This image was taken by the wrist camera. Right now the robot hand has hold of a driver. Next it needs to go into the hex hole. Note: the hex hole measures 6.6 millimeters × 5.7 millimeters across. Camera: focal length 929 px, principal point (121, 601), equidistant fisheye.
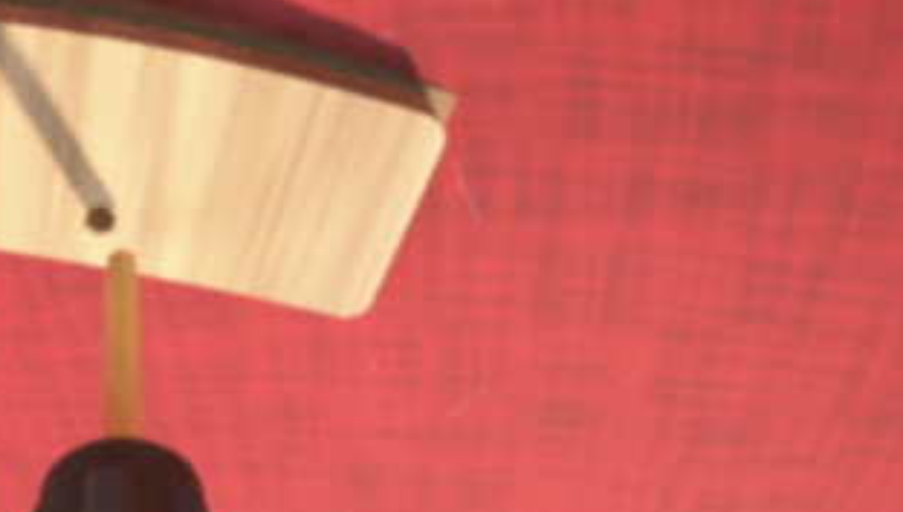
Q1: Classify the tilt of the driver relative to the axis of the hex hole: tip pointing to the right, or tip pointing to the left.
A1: Left
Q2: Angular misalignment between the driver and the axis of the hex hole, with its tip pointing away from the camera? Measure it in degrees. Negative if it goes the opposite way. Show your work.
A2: Tip at (121, 260)
50 mm back along its center line: (121, 422)
If it were straight, that would be at (90, 459)
The difference has a component of 37.8 px nearer to the camera
At about 4.48 px/mm, that's 37.8 / 4.48 = 8.4 mm
Its tail end leans asin(8.4 / 50) = 10° that way, so its tip points further from the camera
Answer: 10
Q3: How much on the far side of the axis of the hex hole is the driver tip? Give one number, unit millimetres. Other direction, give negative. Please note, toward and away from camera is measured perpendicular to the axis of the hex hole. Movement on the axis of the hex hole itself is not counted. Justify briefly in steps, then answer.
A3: Tip at (121, 260), hex hole at (99, 220)
Gap along the axis ≈ 8.2 mm
Pushed straight in, it lands at (125, 236)
Its miss has a component of 10.9 px further from the camera
Scale that way ≈ 4.14 px/mm
Offset = 10.9 / 4.14 = 2.6 mm
Answer: 2.6
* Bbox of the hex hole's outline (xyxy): [83, 207, 115, 233]
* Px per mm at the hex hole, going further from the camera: 4.2
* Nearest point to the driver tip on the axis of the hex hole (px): (94, 245)
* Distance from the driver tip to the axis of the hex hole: 6.1 mm
